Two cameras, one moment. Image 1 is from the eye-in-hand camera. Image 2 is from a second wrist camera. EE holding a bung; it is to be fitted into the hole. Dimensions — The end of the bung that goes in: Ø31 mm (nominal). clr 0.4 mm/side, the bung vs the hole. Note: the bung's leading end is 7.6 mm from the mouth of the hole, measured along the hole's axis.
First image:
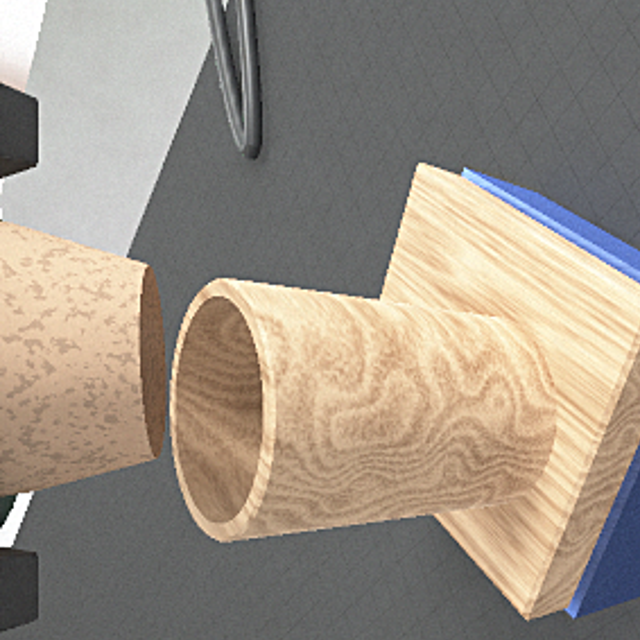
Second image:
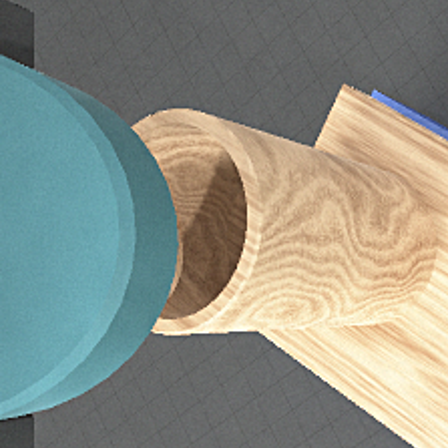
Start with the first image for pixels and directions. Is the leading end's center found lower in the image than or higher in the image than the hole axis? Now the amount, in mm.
6.1 mm higher

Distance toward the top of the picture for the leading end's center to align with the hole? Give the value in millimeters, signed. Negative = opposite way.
-6.1

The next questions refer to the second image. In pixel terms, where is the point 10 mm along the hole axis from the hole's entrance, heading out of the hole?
(97, 212)

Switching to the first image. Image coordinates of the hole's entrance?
(214, 410)

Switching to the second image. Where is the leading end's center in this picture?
(96, 254)

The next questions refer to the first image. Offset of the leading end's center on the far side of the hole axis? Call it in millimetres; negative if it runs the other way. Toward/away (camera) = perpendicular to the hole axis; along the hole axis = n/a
-3.7

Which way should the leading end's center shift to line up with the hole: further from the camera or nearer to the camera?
Further

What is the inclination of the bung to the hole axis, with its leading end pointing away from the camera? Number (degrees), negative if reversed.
-20.5

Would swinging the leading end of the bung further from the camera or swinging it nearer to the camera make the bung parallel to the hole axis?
Further

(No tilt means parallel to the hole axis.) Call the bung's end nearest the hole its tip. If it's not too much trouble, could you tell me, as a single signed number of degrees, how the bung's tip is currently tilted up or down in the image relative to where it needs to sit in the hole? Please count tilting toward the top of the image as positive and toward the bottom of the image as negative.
+1.7°

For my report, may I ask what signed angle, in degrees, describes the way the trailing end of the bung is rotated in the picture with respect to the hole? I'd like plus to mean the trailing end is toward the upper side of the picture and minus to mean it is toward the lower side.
-1.7°

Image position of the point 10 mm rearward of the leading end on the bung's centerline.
(42, 360)

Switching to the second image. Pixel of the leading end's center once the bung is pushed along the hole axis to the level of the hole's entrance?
(150, 258)

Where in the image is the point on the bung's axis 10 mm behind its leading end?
(34, 247)

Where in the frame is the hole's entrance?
(169, 221)

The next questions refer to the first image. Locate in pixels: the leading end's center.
(154, 362)

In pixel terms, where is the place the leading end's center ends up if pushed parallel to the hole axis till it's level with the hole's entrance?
(225, 366)

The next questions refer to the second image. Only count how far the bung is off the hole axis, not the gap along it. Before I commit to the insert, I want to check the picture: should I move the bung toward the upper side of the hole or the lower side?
Move it toward the upper side in the picture.

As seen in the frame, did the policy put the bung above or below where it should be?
Below
